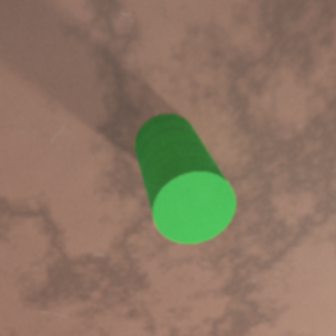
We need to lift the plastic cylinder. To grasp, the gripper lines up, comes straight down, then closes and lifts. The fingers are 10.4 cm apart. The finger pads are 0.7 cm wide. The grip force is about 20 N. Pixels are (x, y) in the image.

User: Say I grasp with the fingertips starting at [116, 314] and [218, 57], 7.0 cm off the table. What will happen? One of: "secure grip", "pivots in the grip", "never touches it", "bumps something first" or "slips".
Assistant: never touches it
